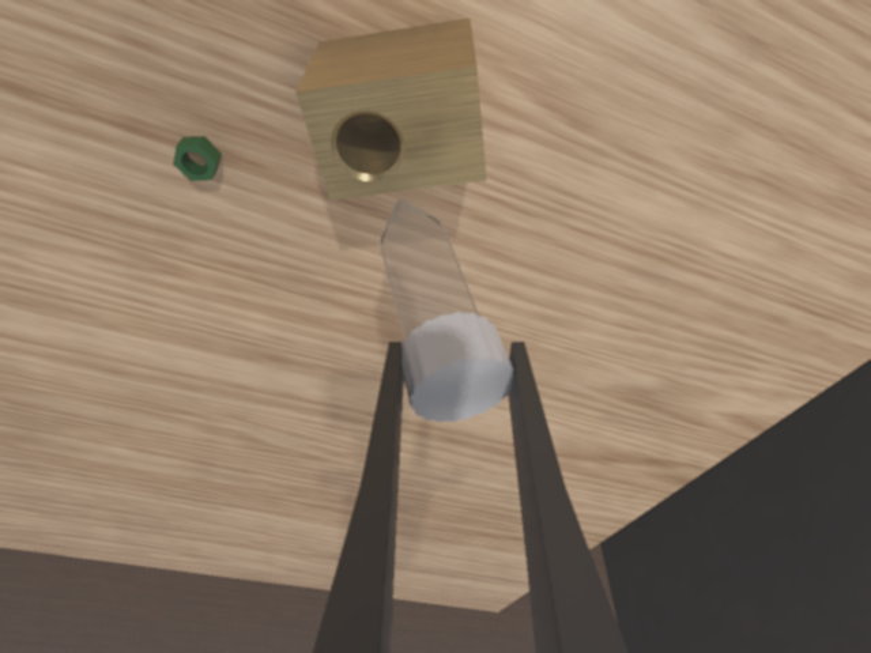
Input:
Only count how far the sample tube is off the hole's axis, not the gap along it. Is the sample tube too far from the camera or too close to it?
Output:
Too far from the camera, by 9 mm.
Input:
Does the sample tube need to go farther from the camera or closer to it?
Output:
Closer to the camera, by 9 mm.
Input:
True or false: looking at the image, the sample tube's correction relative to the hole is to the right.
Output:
False
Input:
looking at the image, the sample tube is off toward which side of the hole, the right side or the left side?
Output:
the right side
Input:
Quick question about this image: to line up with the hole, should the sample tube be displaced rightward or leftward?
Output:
It should be displaced leftward.
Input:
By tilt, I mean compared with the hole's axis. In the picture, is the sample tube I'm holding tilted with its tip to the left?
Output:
Yes
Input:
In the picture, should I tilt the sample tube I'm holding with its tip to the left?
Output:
No
